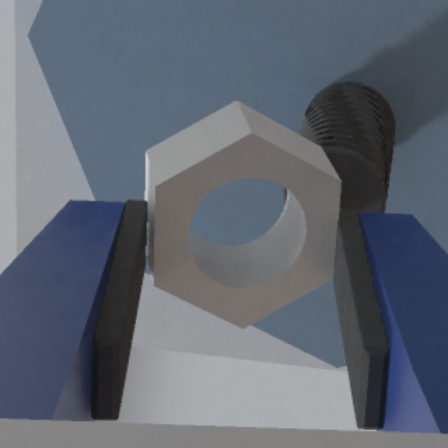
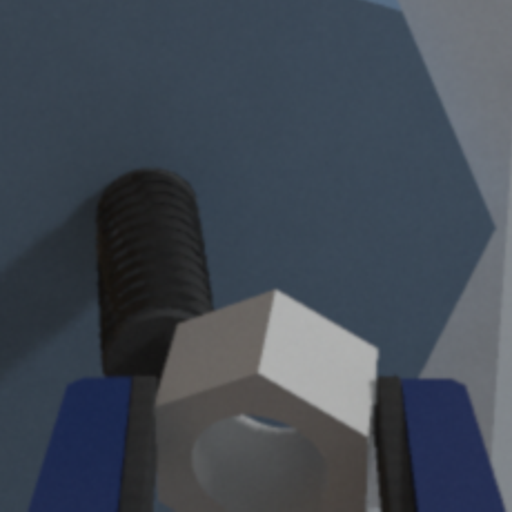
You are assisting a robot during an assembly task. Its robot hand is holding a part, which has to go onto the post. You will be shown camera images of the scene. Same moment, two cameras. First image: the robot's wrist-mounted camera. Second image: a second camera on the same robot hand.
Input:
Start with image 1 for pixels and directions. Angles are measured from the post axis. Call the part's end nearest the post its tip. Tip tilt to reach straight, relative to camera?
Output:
6° toward the camera.
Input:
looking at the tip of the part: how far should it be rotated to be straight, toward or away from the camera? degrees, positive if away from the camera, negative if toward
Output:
-6°
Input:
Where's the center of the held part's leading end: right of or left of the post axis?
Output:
Left
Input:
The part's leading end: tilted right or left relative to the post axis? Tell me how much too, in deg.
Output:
Left, 17°
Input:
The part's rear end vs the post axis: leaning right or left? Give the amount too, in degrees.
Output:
Right, 17°
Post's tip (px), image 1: (333, 197)
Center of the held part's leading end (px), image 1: (232, 194)
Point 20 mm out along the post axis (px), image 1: (311, 300)
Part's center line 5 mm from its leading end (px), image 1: (240, 216)
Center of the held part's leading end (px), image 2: (277, 378)
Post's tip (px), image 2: (161, 361)
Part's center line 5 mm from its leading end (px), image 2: (267, 430)
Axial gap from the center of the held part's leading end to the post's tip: 2.6 mm
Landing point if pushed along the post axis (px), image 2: (272, 353)
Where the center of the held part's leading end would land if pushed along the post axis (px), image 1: (236, 183)
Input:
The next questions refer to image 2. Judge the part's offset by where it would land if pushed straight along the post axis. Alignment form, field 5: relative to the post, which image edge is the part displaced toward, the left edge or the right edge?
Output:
Right edge
